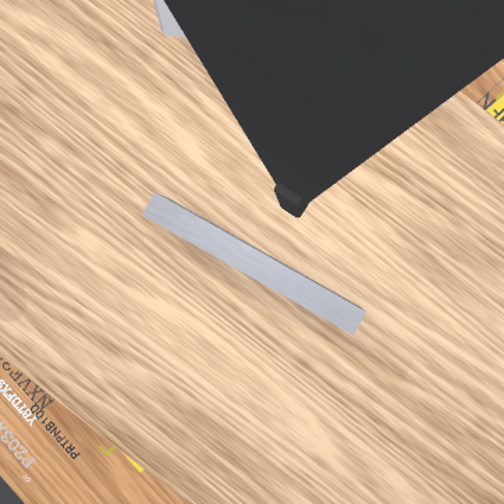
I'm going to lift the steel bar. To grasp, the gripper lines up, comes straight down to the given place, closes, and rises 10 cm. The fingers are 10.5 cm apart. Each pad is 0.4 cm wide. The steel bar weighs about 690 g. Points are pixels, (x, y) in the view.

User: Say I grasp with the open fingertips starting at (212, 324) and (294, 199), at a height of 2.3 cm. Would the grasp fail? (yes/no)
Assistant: no
